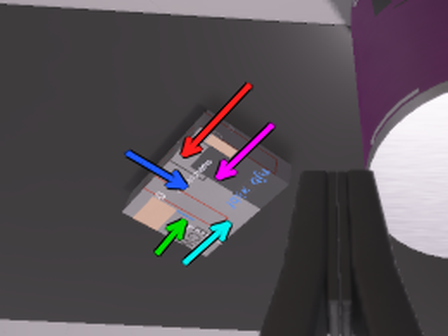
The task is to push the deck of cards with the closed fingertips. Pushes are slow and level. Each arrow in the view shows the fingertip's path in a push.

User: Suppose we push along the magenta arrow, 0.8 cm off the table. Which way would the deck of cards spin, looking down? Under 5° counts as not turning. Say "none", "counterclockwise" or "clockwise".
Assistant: none
